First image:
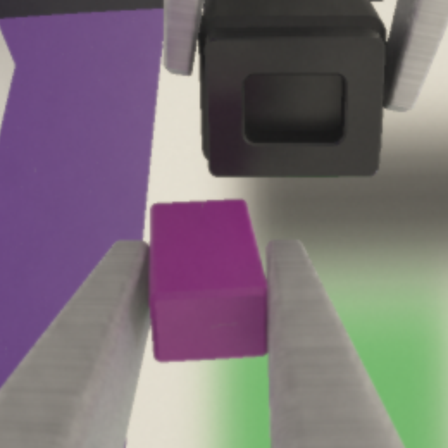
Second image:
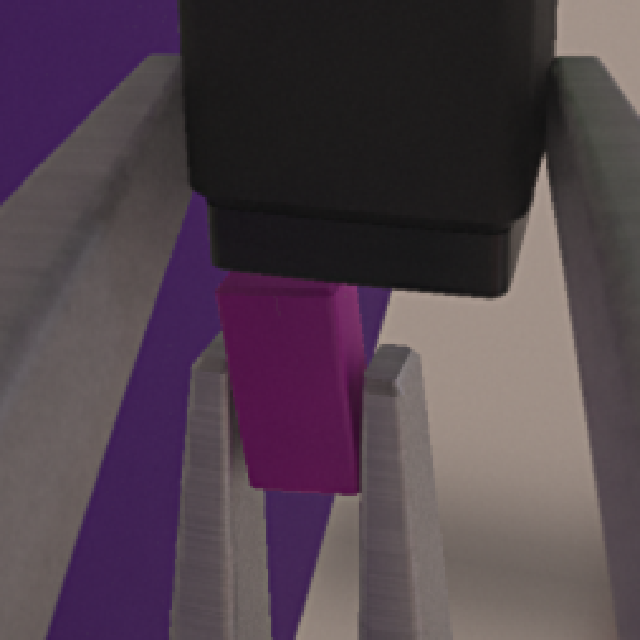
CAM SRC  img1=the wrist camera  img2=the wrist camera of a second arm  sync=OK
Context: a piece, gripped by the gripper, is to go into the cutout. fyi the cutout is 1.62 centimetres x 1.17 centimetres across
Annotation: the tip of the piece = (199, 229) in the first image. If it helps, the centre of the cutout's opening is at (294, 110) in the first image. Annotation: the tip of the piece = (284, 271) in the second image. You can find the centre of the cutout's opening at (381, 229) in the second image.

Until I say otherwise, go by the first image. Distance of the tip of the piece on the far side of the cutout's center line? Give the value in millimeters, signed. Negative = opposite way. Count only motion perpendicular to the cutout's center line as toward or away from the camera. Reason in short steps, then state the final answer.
The first image: leading end at (199, 229), cutout at (294, 110)
The second image: leading end at (284, 271), cutout at (381, 229)
Let g be the gap along the axis, d the offset away from the first image's camera, and s the offset to the right in the first image
s ≈ -14.8 mm
In the first image it looks 16.0 mm out along the axis: 0.35 g + 0.93 d + 0.14 s = 16.0
In the second image it looks 4.9 mm out along the axis: 0.89 g - 0.45 d + 0.1 s = 4.9
Solving: g = 14.3 mm, d = 14.1 mm
Final answer: 14.1
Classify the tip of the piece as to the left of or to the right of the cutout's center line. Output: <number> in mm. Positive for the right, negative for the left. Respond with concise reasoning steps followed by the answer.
Leading end at (199, 229), cutout at (294, 110)
Gap along the axis ≈ 14.2 mm
Pushed straight in, it lands at (203, 189)
Its miss has a component of 90.4 px to the left
Scale that way ≈ 6.12 px/mm
Offset = 90.4 / 6.12 = 14.8 mm
Final answer: -14.8
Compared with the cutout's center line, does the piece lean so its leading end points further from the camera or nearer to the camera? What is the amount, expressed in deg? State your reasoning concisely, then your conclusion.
If it were straight, the piece would be seen about 28° from end-on
It's seen about 25° from end-on
Its tail end leans 28 - 25 = 3° nearer to the camera, so its leading end points further from the camera
Final answer: 3 deg further
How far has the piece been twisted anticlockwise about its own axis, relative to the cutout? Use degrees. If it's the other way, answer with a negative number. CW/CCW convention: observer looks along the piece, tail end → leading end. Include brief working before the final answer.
Across its leading end, its midline runs from (156, 231) to (242, 227)
Matched to the cutout, that would run from (156, 231) to (242, 227)
So it's rolled about 0°
Final answer: 0
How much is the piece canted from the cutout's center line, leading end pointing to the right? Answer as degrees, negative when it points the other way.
-6
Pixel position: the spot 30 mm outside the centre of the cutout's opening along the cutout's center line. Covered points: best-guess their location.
(305, 191)
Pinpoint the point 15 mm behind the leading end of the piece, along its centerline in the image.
(204, 275)
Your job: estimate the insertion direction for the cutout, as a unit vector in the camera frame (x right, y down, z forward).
[0.01, -0.43, 0.90]
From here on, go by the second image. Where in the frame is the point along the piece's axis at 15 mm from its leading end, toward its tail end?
(300, 381)
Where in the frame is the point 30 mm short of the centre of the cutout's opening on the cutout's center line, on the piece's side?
(385, 466)
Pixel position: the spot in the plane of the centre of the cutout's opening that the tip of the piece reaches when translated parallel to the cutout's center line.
(279, 160)
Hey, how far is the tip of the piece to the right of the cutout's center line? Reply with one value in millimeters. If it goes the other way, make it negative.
-10.6
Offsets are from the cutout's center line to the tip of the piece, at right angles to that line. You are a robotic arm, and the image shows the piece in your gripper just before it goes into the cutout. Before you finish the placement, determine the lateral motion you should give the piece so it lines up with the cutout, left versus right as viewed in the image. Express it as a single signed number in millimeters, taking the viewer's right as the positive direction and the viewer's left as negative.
+10.6 mm
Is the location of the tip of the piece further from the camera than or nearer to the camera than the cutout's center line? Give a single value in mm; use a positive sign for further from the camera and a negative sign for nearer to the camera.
17.5
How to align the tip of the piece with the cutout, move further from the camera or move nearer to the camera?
nearer
